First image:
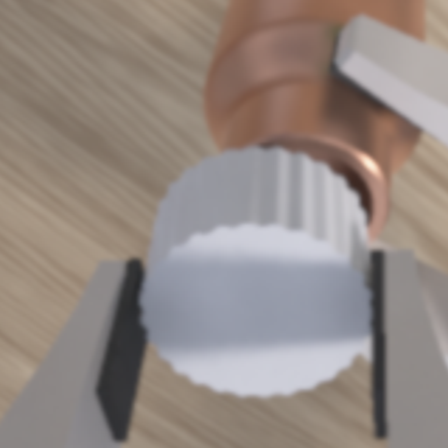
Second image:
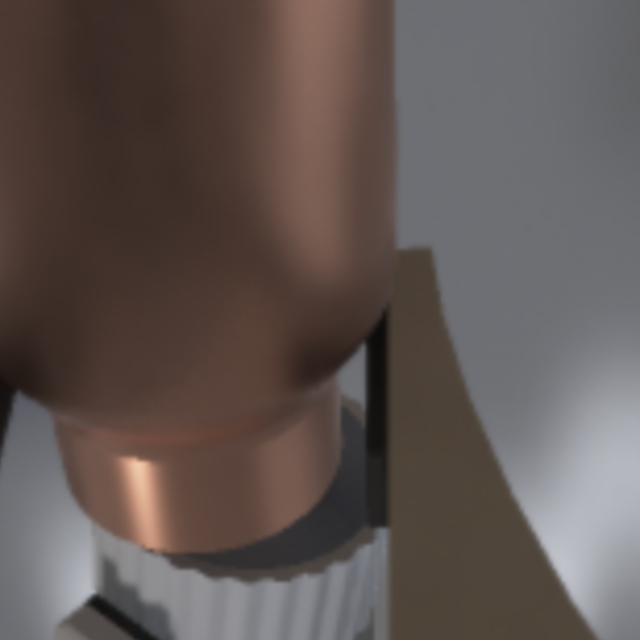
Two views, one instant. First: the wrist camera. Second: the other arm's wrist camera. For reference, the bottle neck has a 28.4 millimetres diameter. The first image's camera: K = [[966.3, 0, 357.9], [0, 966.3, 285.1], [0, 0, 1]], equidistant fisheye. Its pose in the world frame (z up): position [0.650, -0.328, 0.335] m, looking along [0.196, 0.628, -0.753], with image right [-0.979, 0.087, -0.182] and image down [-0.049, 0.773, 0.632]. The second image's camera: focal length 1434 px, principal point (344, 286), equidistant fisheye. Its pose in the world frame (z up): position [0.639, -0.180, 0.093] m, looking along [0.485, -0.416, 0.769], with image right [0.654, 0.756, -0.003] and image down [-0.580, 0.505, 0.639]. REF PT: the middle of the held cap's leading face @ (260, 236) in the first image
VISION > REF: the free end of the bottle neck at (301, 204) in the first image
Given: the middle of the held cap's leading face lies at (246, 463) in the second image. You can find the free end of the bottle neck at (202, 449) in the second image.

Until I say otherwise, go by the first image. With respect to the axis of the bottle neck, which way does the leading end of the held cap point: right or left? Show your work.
Leading end at (260, 236)
10 mm back along its center line: (258, 278)
If it were straight, that would be at (252, 284)
The difference has a component of 5.0 px right
At about 6.8 px/mm, that's 5.0 / 6.8 = 0.7 mm
Its rear end leans asin(0.7 / 10) = 4° that way, so its leading end points left
Answer: Left

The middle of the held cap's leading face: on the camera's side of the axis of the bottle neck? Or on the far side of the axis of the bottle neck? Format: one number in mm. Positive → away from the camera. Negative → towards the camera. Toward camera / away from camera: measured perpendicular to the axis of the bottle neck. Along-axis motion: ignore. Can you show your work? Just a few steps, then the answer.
The first image: leading end at (260, 236), bottle neck at (301, 204)
The second image: leading end at (246, 463), bottle neck at (202, 449)
Let g be the gap along the axis, d the offset away from the first image's camera, and s the offset to the right in the first image
s ≈ -5.5 mm
In the first image it looks 5.6 mm out along the axis: 0.69 g + 0.72 d + 0.02 s = 5.6
In the second image it looks 4.5 mm across the axis (right is positive): 0.81 d - 0.58 s = 4.5
Solving: g = 6.6 mm, d = 1.6 mm
Answer: 1.6

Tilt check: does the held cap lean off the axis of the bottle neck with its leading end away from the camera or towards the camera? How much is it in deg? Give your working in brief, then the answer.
Leading end at (260, 236)
10 mm back along its center line: (258, 278)
If it were straight, that would be at (252, 284)
The difference has a component of 6.2 px towards the camera
At about 4.52 px/mm, that's 6.2 / 4.52 = 1.4 mm
Its rear end leans asin(1.4 / 10) = 8° that way, so its leading end points away from the camera
Answer: Away, 8°

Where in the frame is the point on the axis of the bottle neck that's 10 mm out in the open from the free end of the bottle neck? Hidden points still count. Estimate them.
(295, 250)

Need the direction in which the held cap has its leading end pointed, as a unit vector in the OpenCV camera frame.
[-0.05, -0.65, 0.75]

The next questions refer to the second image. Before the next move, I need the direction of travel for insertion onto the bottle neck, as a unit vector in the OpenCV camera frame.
[-0.03, -0.77, -0.63]

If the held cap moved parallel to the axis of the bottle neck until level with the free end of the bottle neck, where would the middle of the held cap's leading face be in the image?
(241, 419)

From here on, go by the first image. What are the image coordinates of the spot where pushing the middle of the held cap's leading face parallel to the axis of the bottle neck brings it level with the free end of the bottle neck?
(265, 206)

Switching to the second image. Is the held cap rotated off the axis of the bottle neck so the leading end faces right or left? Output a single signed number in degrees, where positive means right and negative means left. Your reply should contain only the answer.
9

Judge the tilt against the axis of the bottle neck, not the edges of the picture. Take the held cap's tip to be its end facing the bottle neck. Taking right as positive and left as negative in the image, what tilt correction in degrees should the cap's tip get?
-9°
